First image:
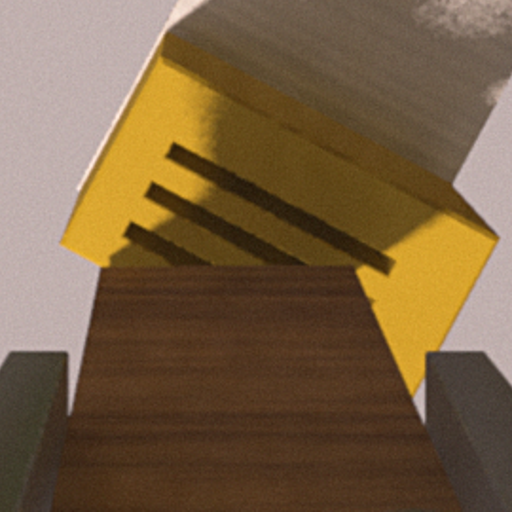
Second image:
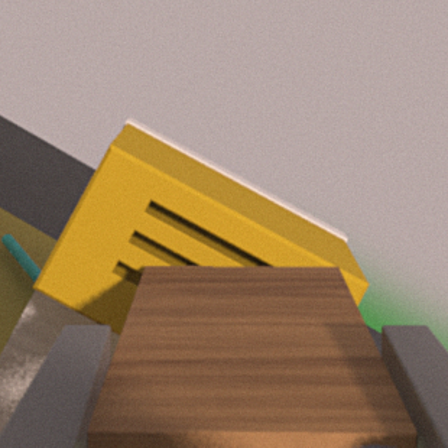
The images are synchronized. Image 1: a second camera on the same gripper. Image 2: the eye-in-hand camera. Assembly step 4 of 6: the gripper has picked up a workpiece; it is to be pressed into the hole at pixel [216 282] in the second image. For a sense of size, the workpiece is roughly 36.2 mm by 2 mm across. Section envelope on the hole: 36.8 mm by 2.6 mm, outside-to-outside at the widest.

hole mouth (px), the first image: [260, 248]
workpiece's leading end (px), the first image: [227, 272]
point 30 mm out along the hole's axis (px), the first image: [274, 322]
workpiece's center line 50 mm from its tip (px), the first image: [246, 436]
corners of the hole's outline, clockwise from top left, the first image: [152, 181], [375, 300], [367, 316], [143, 197]
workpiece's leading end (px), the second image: [241, 271]
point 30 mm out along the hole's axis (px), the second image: [215, 339]
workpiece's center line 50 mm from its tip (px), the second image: [247, 370]
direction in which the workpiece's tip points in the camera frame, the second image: [0.02, 0.04, 1.00]
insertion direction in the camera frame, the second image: [0.01, 0.02, 1.00]
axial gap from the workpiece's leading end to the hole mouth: 2.1 mm
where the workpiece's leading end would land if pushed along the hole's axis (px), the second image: [241, 268]
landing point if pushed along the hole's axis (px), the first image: [226, 267]
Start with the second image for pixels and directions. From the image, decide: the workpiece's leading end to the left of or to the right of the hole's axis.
right
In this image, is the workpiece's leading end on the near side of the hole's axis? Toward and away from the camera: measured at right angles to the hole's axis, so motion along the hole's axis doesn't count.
yes
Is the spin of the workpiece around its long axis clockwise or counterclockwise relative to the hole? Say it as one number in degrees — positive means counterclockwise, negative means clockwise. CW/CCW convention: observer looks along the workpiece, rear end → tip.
28
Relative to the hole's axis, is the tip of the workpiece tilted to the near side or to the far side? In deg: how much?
far side, 1°
